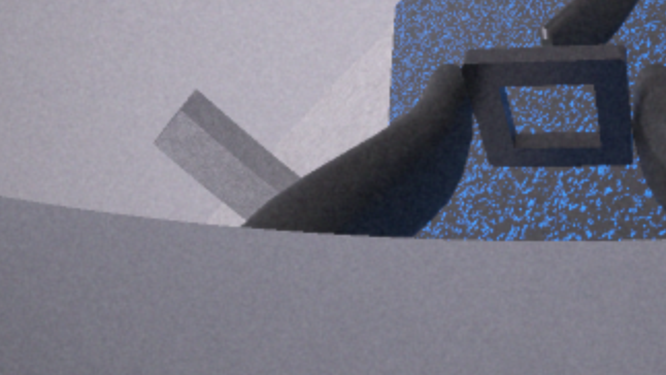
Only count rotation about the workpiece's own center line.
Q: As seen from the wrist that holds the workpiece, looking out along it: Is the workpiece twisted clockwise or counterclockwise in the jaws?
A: Counterclockwise
